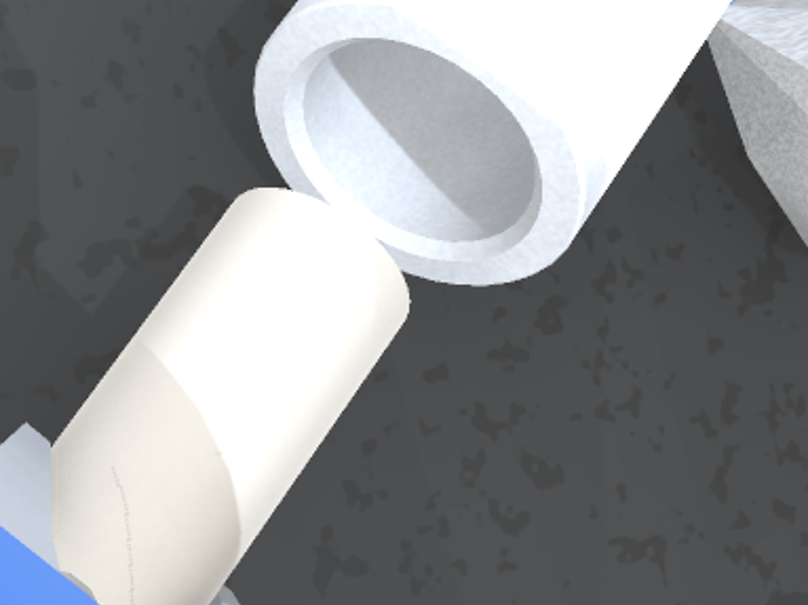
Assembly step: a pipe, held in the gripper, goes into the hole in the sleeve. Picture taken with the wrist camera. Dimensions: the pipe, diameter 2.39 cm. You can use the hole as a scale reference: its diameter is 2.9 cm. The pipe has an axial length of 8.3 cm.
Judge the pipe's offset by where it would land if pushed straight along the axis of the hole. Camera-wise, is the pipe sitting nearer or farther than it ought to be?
farther

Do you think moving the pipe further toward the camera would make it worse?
No

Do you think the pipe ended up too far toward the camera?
No

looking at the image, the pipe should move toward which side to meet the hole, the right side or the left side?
the right side

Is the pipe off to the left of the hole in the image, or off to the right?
It's off to the left.

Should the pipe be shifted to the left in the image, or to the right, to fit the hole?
It should be shifted to the right.

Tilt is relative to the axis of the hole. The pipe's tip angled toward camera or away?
toward

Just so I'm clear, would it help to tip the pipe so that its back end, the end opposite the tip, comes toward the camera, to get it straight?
Yes
